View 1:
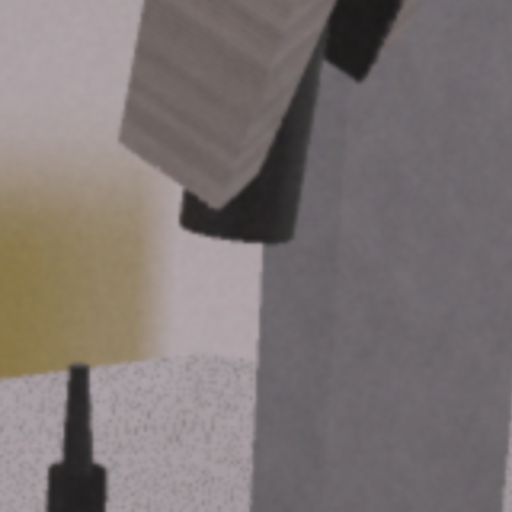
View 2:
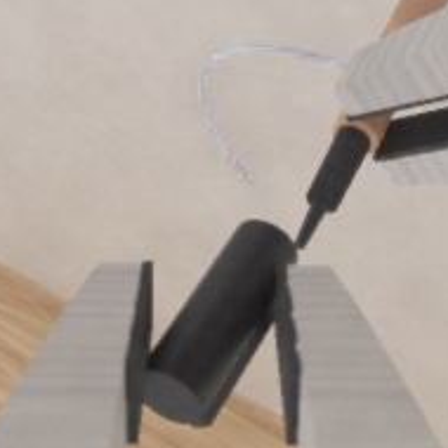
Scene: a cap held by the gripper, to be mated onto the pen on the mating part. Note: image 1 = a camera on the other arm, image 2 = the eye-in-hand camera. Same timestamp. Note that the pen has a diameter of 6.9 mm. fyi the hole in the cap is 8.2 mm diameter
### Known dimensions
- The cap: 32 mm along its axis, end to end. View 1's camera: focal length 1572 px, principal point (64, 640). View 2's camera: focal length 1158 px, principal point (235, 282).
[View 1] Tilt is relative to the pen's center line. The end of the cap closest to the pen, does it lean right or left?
It leans left.
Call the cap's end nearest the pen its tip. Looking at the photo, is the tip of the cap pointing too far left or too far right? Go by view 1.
It's pointing too far left.
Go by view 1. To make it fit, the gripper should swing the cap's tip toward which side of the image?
Right
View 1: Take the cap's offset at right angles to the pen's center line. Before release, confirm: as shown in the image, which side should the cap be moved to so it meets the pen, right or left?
Left
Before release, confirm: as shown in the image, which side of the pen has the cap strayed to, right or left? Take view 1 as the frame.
Right
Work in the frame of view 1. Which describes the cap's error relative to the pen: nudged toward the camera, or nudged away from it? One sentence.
It's nudged toward the camera.
